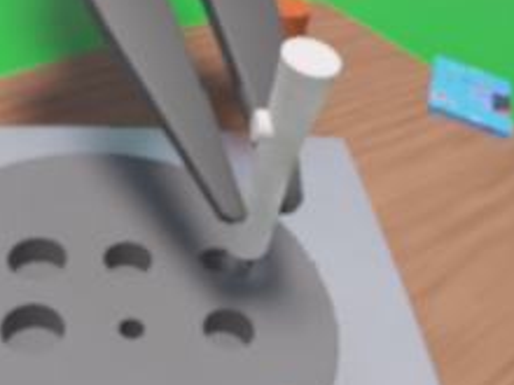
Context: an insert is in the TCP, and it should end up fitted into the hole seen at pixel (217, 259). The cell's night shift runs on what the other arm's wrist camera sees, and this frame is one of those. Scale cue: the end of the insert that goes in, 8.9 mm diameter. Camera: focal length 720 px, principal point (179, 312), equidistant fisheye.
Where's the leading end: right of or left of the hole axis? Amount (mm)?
6 mm right
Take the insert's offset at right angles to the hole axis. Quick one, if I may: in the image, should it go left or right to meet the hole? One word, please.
left
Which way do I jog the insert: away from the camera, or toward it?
away
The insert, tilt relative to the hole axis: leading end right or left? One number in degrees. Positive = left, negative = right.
+4
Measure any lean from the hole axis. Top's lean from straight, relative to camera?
8° toward the camera.
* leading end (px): (236, 263)
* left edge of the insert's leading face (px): (221, 259)
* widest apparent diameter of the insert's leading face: 31 px
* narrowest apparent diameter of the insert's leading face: 24 px
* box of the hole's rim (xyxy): [199, 247, 234, 272]
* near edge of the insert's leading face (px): (234, 275)
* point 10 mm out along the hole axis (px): (222, 234)
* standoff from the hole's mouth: 9 mm
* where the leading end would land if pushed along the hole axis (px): (231, 287)
